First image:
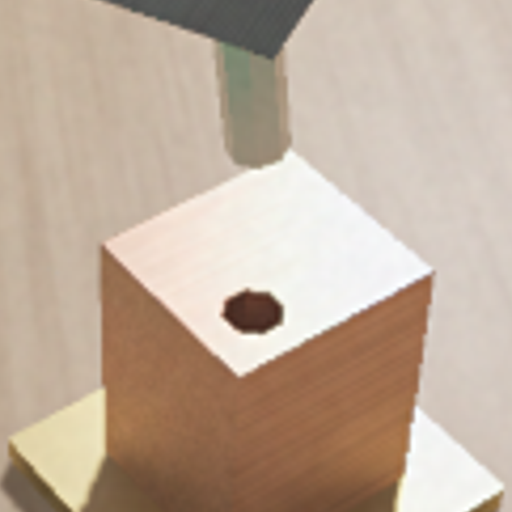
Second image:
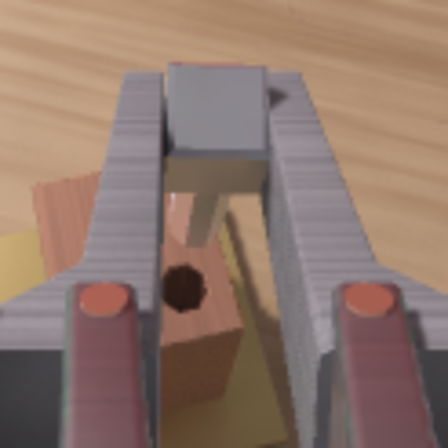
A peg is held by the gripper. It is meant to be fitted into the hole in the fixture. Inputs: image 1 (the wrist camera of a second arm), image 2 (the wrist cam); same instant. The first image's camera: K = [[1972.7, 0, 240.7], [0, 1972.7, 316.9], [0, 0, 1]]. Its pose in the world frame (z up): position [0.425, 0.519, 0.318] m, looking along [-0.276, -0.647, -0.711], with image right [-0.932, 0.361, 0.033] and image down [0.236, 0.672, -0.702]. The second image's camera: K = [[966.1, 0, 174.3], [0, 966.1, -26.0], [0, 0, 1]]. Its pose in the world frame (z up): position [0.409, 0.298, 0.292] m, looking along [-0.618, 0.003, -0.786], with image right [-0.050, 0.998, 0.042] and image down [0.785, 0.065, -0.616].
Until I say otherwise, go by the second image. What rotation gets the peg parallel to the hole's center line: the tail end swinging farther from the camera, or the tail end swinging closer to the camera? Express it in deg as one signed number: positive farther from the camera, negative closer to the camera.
7
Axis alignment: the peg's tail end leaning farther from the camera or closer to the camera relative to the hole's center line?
closer
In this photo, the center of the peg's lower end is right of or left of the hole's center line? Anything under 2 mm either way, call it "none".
none
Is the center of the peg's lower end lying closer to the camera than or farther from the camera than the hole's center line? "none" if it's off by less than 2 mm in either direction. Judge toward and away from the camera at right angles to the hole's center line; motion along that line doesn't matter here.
none
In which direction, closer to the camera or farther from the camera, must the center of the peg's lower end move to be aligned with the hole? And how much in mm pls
0.7 mm farther
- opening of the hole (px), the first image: [253, 311]
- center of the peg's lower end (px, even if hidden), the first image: [258, 150]
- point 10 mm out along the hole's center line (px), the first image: [255, 268]
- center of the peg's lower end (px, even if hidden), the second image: [194, 223]
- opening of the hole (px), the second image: [183, 287]
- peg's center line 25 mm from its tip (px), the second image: [204, 177]
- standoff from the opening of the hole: 35.9 mm
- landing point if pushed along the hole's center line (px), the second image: [184, 291]
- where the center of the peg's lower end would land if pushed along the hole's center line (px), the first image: [250, 313]
